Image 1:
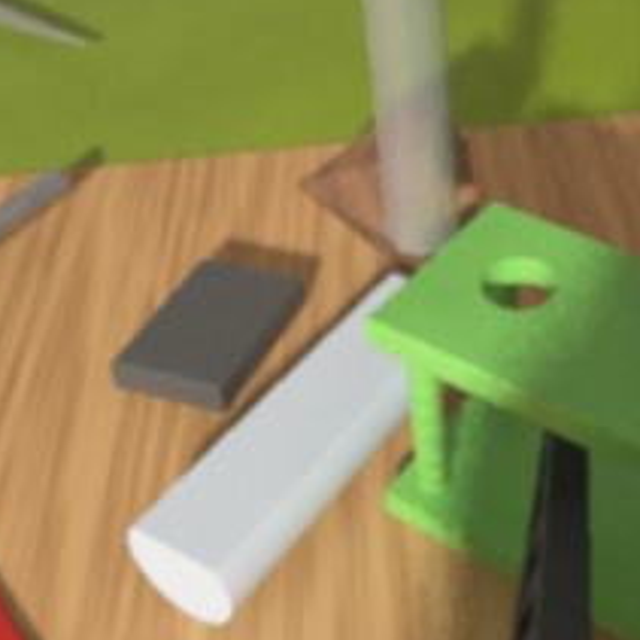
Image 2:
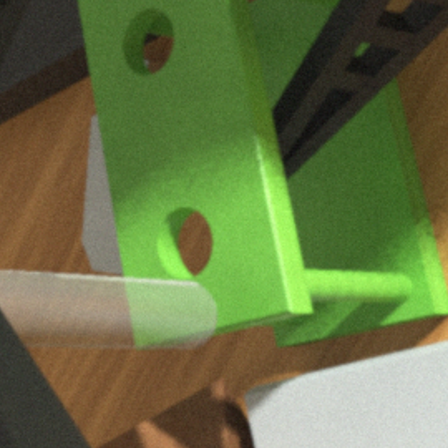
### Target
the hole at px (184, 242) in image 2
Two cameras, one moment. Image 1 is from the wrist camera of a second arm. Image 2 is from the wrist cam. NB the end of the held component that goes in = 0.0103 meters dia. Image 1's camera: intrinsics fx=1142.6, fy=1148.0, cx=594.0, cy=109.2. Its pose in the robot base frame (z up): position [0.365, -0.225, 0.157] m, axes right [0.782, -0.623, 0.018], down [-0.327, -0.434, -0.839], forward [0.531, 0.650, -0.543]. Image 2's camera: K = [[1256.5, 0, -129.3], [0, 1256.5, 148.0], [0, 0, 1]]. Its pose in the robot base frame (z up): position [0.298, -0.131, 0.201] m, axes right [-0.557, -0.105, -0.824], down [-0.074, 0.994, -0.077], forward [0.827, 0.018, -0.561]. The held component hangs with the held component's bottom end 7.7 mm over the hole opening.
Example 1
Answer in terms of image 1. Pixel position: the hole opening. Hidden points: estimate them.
(519, 283)
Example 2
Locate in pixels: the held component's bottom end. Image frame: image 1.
(423, 234)
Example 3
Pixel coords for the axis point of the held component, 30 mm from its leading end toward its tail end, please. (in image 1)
(409, 60)
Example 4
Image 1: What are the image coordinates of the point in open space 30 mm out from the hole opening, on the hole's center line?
(515, 114)
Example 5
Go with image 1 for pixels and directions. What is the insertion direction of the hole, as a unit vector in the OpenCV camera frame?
[-0.02, 0.84, 0.54]
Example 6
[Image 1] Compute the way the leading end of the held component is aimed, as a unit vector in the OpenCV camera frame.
[-0.03, 0.82, 0.56]
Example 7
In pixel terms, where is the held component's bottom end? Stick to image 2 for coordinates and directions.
(192, 315)
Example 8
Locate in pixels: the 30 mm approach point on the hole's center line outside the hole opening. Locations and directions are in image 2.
(47, 236)
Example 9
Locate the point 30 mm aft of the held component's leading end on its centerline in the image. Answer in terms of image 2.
(49, 309)
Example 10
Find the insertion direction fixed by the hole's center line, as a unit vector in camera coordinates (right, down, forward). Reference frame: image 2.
[0.82, 0.08, 0.56]
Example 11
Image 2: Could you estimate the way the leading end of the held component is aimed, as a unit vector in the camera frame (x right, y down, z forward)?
[0.82, 0.10, 0.57]
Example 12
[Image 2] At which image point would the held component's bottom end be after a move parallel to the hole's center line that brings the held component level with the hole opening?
(226, 315)
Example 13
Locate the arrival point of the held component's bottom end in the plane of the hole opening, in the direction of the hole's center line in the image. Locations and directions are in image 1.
(426, 274)
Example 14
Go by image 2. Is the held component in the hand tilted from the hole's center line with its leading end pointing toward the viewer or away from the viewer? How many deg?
away, 1°
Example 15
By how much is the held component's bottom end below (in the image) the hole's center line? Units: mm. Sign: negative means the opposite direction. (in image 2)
11
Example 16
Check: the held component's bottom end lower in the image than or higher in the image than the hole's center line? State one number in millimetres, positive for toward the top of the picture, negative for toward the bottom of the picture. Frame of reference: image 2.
-11
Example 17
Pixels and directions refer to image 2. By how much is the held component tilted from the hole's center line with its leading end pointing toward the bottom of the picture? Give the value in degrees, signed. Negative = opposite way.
1
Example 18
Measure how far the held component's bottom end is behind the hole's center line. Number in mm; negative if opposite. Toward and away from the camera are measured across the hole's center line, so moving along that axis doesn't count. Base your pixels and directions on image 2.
-9
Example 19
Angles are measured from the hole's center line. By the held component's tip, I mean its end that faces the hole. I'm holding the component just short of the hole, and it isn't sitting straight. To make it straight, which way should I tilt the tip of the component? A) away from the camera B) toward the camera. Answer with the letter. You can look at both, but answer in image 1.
B
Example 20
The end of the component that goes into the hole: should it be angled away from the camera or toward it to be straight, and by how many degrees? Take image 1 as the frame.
Toward the camera, 2°
